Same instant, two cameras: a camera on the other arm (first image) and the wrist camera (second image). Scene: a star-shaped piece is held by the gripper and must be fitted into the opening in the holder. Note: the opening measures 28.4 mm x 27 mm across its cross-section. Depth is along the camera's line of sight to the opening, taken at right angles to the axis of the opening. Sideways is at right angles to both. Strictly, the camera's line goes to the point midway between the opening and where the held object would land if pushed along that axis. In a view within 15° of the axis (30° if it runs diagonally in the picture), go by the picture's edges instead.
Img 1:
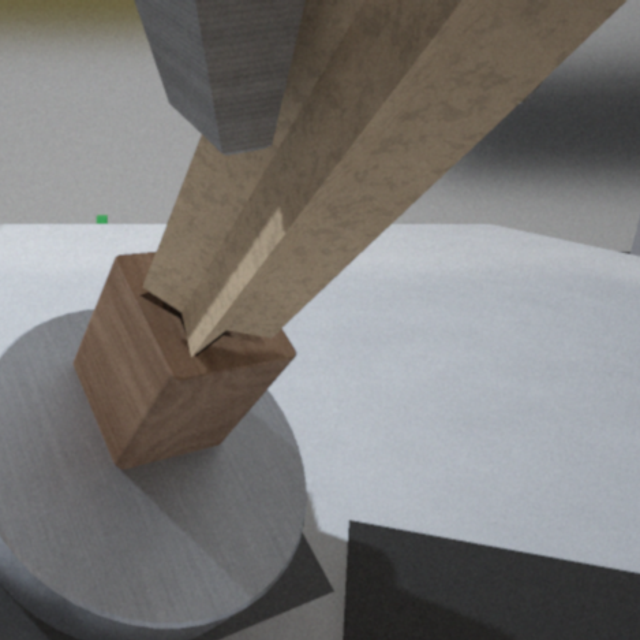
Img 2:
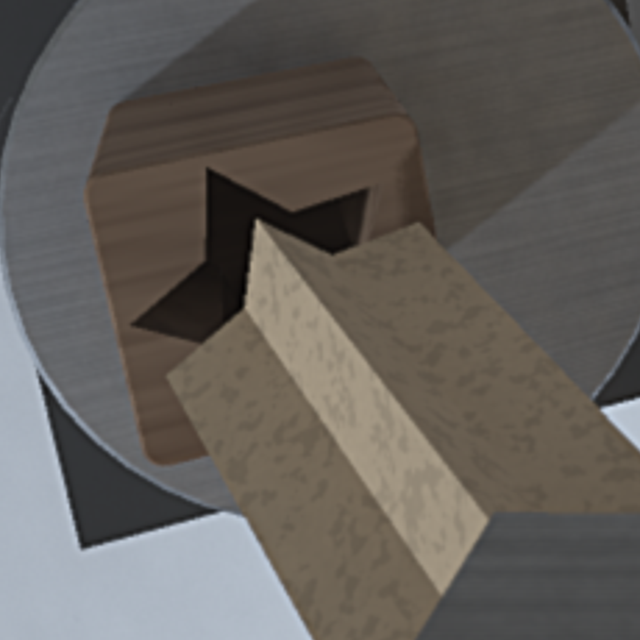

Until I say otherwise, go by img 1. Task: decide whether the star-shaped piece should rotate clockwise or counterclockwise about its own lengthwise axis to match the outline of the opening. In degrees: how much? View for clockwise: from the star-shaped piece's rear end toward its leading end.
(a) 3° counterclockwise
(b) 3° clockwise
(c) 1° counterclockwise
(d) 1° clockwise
a
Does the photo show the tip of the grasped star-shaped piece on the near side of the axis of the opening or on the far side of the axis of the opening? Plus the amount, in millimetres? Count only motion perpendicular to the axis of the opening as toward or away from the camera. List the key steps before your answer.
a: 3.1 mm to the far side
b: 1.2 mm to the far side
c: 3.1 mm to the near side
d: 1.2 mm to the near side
Img 1: leading end at (213, 294), opening at (206, 304)
Img 2: leading end at (311, 325), opening at (281, 289)
Let g be the gap along the axis, d the offset away from img 1's camera, and s the offset to the right in img 1
s ≈ 0.1 mm
In img 1 it looks 2.5 mm out along the axis: 0.74 g + 0.67 d = 2.5
In img 2 it looks 4.1 mm out along the axis: 0.31 g - 0.71 d - 0.63 s = 4.1
Solving: g = 6.2 mm, d = -3.1 mm
Answer: c
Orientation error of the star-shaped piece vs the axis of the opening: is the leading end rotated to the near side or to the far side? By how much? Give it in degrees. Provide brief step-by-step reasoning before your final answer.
If it were straight, the star-shaped piece would be seen about 49° from end-on
It's seen about 28° from end-on
Its rear end leans 49 - 28 = 21° to the near side, so its leading end points to the far side
Answer: far side, 21°
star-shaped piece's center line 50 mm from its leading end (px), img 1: (320, 132)
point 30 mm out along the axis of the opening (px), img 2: (301, 402)
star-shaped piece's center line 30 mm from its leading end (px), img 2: (445, 505)
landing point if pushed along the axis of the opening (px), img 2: (307, 306)
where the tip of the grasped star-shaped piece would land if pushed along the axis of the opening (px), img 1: (201, 314)
